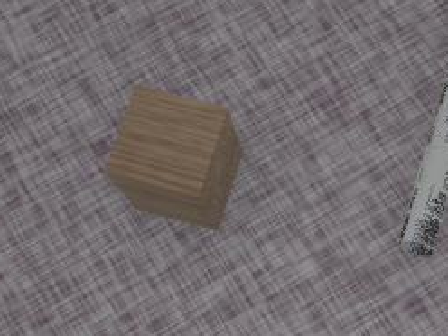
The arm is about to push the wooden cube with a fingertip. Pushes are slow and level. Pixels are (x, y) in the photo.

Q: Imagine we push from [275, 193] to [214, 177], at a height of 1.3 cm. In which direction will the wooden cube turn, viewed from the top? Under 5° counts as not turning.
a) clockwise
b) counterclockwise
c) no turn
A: c
